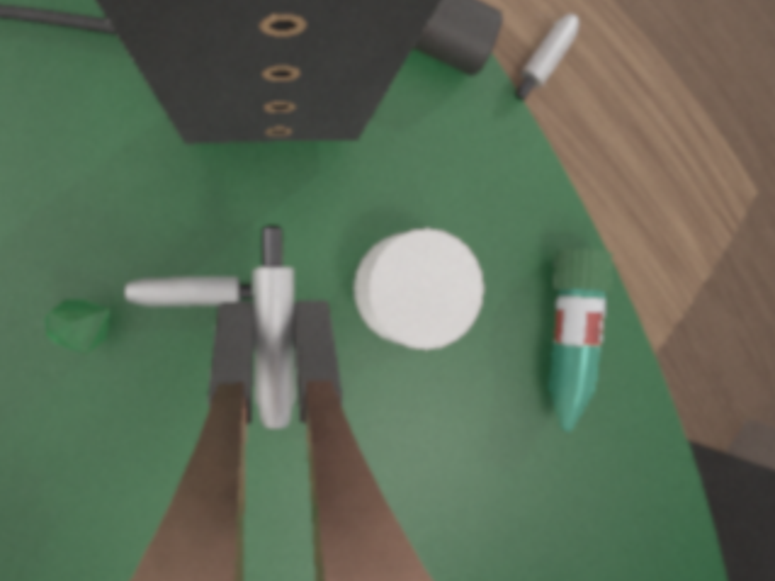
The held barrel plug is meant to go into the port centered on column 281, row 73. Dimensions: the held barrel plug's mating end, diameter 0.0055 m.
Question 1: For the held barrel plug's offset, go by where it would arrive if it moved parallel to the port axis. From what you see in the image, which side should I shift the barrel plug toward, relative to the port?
The right
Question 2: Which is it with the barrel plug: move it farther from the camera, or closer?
Move it closer to the camera, 14.0 mm.
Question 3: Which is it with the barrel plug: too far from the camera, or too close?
Too far from the camera, 14.0 mm.
